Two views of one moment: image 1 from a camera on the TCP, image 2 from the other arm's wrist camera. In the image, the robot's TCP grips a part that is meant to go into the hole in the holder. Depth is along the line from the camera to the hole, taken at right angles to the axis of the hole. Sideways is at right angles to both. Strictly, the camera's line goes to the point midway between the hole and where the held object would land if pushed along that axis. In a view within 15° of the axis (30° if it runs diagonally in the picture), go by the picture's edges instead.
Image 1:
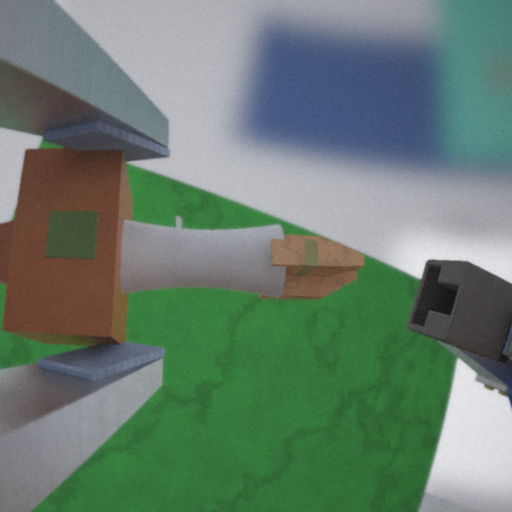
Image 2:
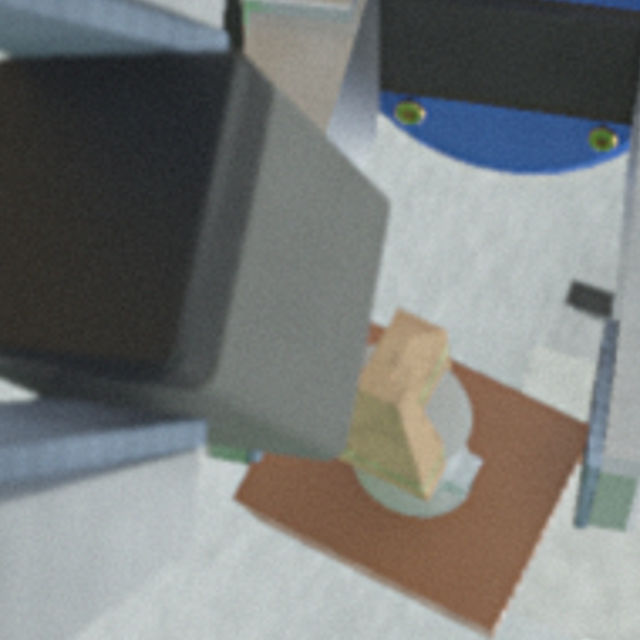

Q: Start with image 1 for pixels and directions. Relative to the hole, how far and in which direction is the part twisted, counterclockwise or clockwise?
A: It's twisted 16° counterclockwise.

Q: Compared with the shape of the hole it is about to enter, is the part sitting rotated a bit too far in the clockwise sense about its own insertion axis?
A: No

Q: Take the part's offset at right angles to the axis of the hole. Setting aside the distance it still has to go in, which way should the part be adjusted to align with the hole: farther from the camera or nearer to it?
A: Farther

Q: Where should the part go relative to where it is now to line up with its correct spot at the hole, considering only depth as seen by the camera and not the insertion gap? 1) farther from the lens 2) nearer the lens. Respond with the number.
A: 1

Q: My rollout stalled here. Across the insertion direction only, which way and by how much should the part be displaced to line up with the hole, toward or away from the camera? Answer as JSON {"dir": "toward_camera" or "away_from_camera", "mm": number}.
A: {"dir": "away_from_camera", "mm": 4}

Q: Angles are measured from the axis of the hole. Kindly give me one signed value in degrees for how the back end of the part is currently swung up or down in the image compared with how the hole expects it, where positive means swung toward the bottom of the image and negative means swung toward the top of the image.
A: +17°
